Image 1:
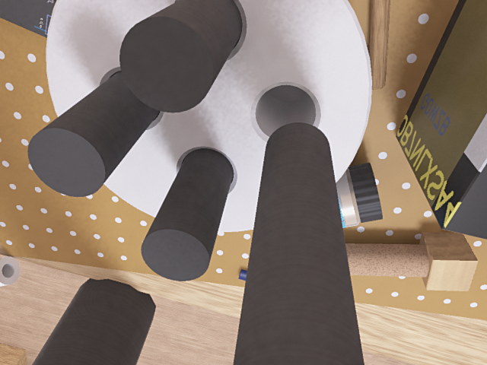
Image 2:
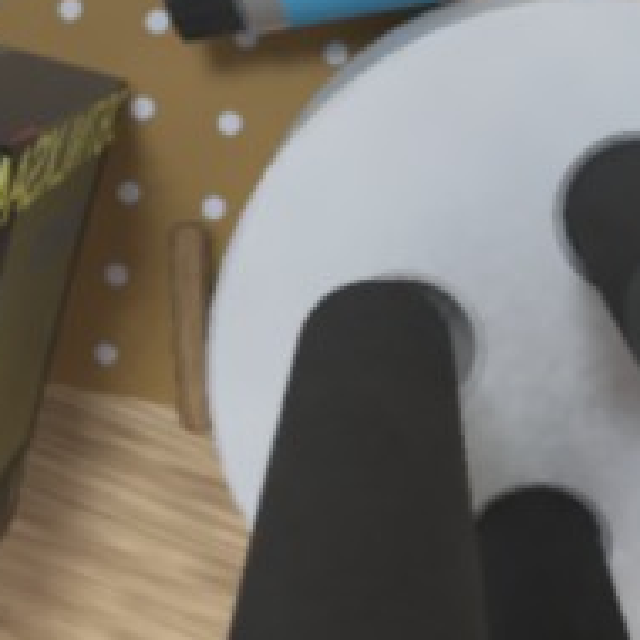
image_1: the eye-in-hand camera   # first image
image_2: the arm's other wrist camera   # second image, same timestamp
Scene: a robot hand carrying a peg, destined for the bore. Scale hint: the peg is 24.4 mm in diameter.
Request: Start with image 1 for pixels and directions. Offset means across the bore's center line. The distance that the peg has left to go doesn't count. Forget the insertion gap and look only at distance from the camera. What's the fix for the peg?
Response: Move it toward the camera.

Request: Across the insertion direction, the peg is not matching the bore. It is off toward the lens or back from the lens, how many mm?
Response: Back from the lens, 6.1 mm.

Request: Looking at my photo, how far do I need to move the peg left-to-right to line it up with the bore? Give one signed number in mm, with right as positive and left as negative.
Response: -5.2 mm

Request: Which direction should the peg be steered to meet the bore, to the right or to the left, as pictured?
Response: It should be steered to the left.
